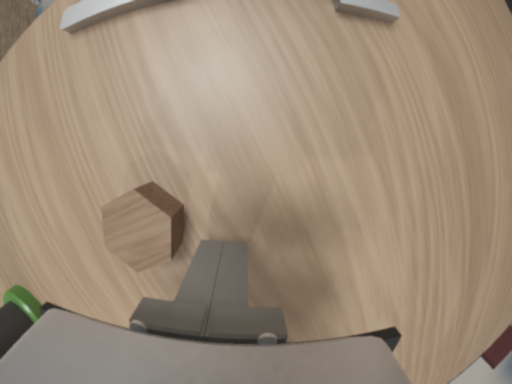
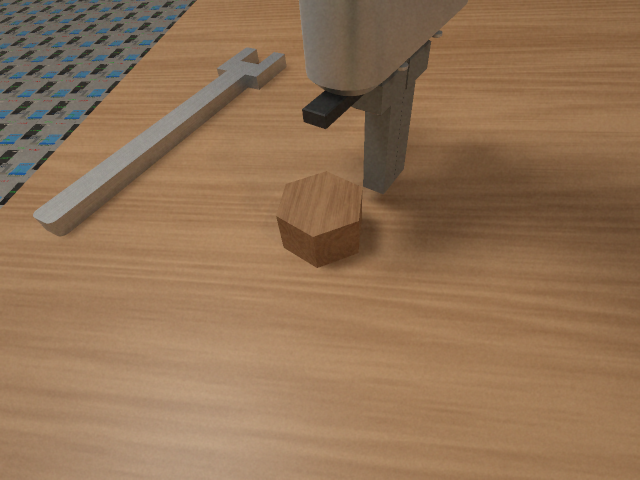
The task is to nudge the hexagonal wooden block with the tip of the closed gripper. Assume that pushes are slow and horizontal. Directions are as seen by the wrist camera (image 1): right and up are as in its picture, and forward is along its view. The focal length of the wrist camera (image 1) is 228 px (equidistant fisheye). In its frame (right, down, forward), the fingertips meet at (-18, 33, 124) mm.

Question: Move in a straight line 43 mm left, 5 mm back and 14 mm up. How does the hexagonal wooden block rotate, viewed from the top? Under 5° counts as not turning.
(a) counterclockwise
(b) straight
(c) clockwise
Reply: b

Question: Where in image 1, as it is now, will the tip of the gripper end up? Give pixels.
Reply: (149, 226)

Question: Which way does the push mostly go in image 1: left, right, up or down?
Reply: left
